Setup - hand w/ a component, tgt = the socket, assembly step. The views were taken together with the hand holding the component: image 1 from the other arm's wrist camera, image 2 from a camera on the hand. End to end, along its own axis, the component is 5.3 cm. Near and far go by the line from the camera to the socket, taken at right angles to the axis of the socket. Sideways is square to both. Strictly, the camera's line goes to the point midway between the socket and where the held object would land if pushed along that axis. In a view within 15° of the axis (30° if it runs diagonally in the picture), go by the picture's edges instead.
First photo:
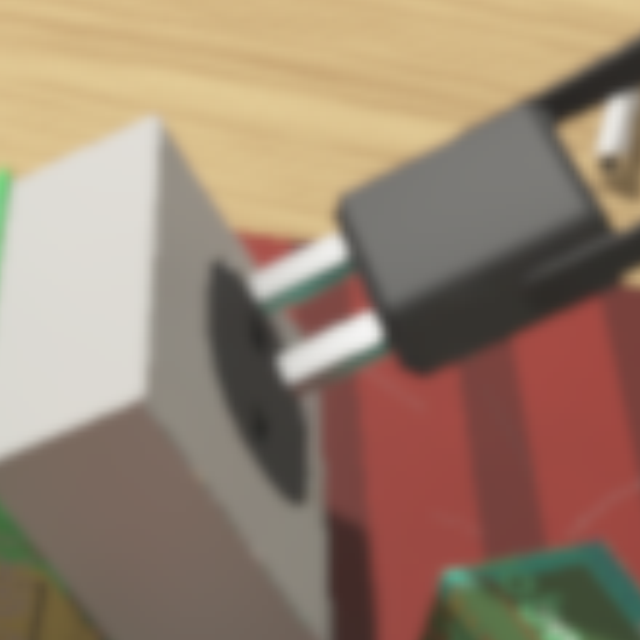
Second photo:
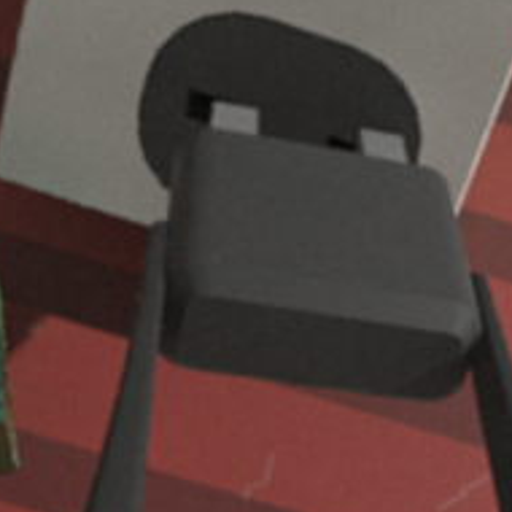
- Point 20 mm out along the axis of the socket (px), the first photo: [375, 332]
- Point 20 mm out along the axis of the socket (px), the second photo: [256, 188]
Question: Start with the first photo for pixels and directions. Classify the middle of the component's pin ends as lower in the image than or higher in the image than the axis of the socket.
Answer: Higher
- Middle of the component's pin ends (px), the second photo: [306, 129]
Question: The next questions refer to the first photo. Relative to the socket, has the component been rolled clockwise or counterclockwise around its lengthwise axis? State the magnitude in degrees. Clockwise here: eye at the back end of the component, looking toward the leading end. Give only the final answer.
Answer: Counterclockwise, 4°
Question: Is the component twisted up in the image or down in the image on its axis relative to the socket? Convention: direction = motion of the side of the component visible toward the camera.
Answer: Down
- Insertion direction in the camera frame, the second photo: [0.07, -0.45, 0.89]
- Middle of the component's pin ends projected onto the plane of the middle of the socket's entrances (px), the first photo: [248, 347]
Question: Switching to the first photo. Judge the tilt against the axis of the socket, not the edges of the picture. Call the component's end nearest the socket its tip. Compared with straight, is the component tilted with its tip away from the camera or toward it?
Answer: It's tilted with its tip toward the camera.
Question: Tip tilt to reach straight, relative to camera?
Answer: 11° away from the camera.
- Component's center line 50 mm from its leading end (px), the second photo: [320, 333]
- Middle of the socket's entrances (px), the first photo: [259, 380]
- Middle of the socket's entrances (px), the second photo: [278, 134]
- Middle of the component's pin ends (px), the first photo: [270, 338]
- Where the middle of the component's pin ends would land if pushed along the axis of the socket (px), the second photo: [310, 119]
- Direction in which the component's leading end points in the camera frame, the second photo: [-0.09, -0.55, 0.83]
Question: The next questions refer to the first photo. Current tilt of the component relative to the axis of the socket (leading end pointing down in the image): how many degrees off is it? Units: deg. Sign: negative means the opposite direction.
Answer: 3
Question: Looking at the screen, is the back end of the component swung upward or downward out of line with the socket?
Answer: upward
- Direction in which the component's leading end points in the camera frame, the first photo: [-0.88, 0.42, 0.21]
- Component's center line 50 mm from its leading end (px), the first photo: [567, 193]
